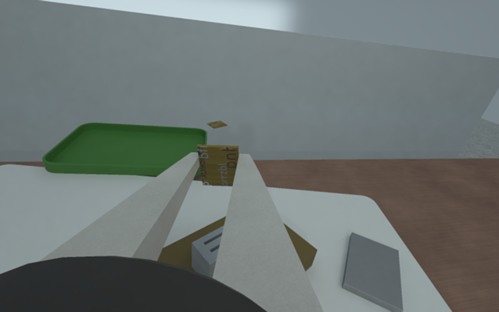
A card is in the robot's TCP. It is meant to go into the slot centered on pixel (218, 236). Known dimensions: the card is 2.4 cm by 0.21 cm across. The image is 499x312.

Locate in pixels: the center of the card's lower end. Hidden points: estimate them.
(221, 185)

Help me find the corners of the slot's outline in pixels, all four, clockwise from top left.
(203, 242), (230, 227), (232, 229), (205, 245)

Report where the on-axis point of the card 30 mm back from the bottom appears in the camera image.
(218, 148)

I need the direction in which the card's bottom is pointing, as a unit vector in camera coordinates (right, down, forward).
[-0.01, 0.78, 0.62]

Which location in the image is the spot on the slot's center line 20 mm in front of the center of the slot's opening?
(219, 215)

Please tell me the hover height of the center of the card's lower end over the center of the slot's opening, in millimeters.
43.4 mm

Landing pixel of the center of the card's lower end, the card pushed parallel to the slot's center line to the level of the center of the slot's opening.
(217, 232)

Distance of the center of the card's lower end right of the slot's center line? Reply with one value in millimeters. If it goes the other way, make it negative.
-0.7

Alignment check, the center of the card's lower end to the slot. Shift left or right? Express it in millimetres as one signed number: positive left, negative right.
-0.7

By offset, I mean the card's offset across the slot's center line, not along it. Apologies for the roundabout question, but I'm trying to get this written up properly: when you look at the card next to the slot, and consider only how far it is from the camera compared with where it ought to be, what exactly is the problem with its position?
It's too far from the camera

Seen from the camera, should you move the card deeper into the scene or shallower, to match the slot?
Shallower

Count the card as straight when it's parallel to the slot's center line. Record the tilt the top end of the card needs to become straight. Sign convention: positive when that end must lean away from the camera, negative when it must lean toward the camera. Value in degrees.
9.2°

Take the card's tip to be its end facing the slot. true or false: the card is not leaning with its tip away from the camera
false

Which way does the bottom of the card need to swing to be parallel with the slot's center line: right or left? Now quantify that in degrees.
left, 6.7 deg

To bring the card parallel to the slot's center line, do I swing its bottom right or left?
left

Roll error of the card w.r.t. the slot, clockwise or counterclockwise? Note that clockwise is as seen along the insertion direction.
clockwise
